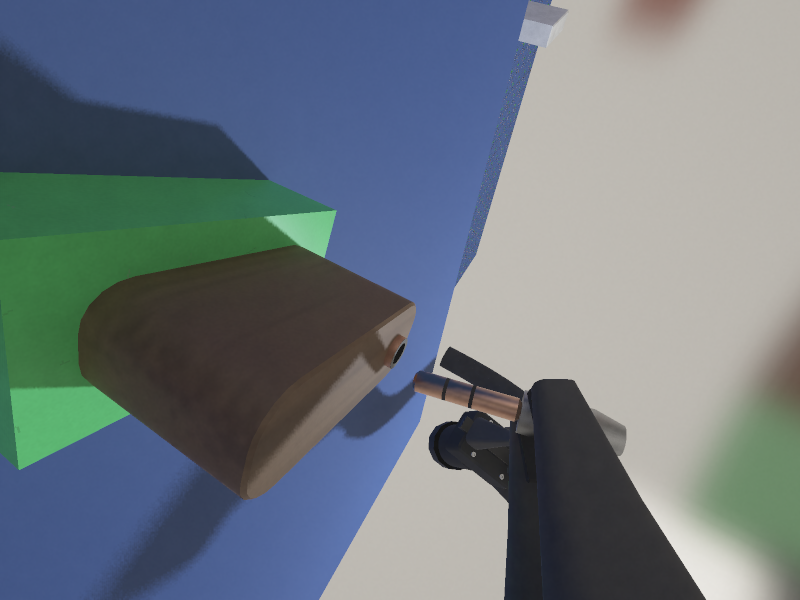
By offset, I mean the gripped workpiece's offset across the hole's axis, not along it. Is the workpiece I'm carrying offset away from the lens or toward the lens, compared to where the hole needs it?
It's offset away from the lens.

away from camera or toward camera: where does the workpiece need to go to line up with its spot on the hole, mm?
toward camera, 6 mm

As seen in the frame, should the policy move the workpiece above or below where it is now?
Above

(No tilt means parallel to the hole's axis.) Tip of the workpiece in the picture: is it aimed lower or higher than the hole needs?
lower

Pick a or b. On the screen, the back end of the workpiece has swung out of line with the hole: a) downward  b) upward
b

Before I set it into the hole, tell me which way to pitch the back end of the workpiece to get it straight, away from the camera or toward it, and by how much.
Away from the camera by 4.7°

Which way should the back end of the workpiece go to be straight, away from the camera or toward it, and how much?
Away from the camera, 4.7 degrees.
